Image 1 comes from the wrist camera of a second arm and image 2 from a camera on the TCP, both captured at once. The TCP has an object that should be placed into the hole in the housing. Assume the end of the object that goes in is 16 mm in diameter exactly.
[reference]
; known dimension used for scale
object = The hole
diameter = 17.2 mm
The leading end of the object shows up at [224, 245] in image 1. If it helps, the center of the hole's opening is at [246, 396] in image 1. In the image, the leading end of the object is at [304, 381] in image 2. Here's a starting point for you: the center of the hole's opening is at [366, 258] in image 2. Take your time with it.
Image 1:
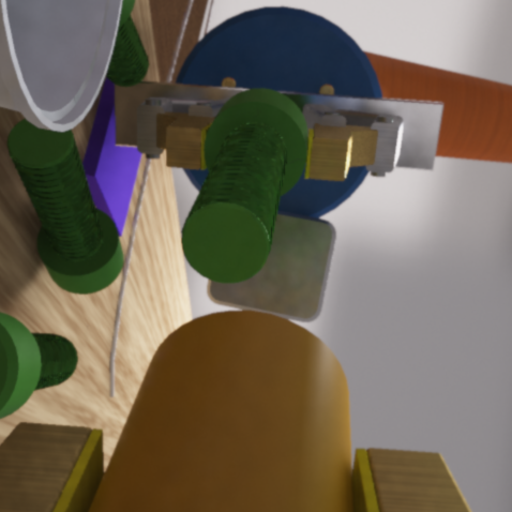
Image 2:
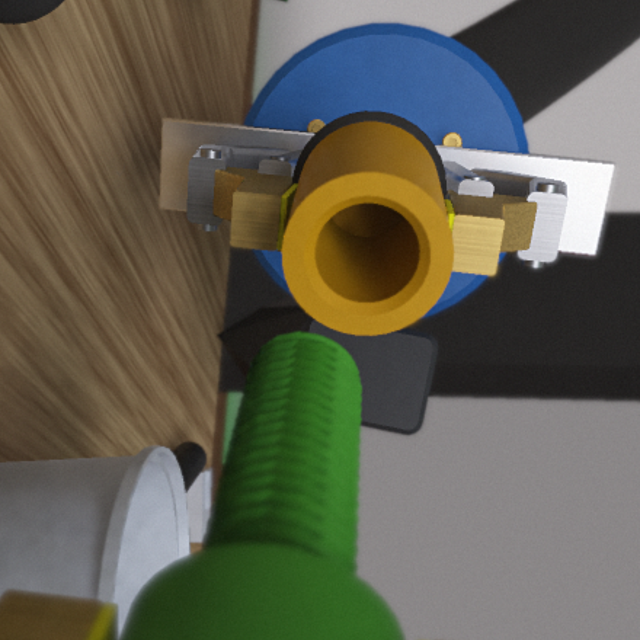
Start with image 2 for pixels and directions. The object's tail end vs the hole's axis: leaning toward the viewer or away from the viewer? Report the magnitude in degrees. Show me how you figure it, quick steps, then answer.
If it were straight, the object would be seen about 29° from end-on
It's seen about 29° from end-on
Its tail end leans 29 - 29 = 0°
Final answer: 0°
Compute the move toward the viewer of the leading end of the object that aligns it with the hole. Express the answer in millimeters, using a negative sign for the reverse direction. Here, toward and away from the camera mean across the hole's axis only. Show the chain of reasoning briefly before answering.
Image 2: tip at [304, 381], hole at [366, 258]
Image 1: tip at [224, 245], hole at [246, 396]
Let g be the gap along the axis, d the offset away from image 2's camera, and s the offset to the right in image 2
s ≈ -7.7 mm
In image 2 it looks 16.8 mm out along the axis: 0.35 g + 0.94 d + 0.07 s = 16.8
In image 1 it looks 24.3 mm out along the axis: 0.64 g + 0.76 d + 0.06 s = 24.3
Solving: g = 30.1 mm, d = 7.2 mm
Final answer: 7.2
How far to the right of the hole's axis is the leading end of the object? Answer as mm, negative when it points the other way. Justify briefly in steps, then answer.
Tip at [304, 381], hole at [366, 258]
Gap along the axis ≈ 29.4 mm
Pushed straight in, it lands at [316, 297]
Its miss has a component of 46.7 px to the left
Scale that way ≈ 6.09 px/mm
Offset = 46.7 / 6.09 = 7.7 mm
Final answer: -7.7
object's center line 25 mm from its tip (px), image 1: [242, 192]
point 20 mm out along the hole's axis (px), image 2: [365, 307]
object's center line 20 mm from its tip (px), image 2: [292, 462]
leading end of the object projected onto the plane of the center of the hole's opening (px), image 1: [192, 343]
